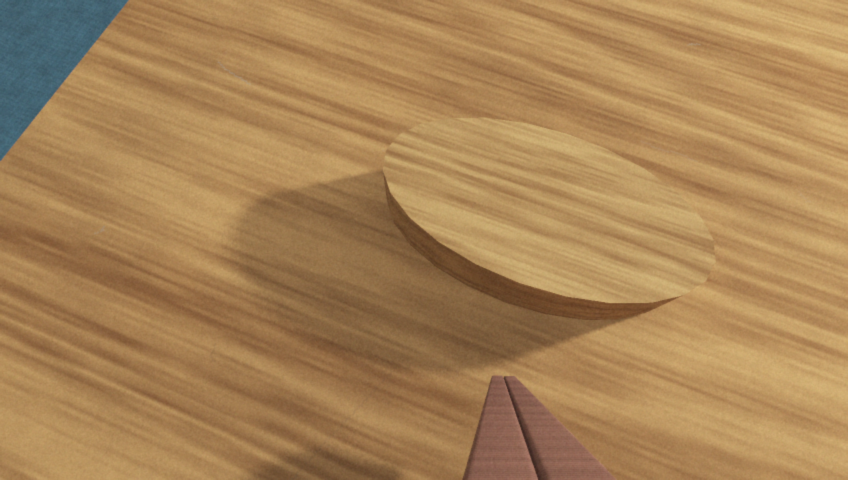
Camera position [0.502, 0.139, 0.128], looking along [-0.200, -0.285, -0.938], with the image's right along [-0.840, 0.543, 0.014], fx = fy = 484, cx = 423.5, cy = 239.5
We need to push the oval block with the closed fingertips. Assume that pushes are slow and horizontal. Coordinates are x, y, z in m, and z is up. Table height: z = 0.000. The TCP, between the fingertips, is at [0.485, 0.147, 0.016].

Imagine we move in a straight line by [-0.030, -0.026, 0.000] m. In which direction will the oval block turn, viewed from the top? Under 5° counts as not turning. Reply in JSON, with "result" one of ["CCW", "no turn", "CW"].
{"result": "no turn"}

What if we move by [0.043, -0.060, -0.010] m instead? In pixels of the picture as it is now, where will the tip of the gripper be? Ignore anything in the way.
[220, 294]

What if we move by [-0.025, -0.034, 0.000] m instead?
[501, 226]

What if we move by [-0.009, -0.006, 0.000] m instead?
[515, 356]
